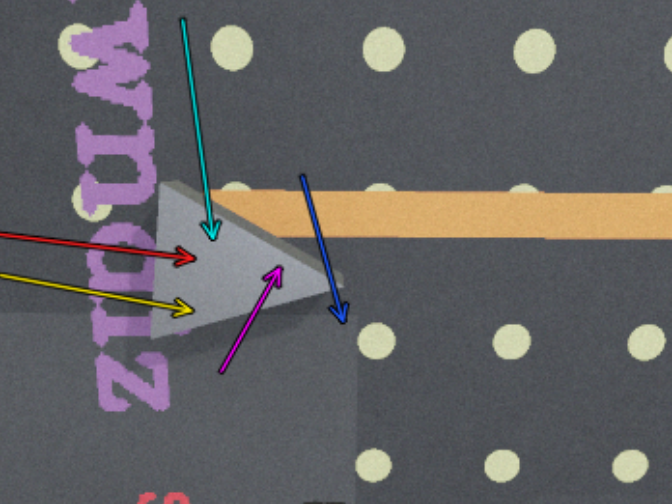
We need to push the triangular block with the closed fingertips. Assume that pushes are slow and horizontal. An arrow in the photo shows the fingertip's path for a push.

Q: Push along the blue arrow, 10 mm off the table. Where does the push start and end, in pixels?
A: From (302, 176) to (342, 320)

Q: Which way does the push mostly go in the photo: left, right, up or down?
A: down

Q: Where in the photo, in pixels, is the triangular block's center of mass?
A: (224, 265)

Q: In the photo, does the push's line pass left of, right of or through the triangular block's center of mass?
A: Right of it

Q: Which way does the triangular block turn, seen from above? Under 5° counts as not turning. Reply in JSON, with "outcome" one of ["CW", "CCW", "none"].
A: {"outcome": "CW"}
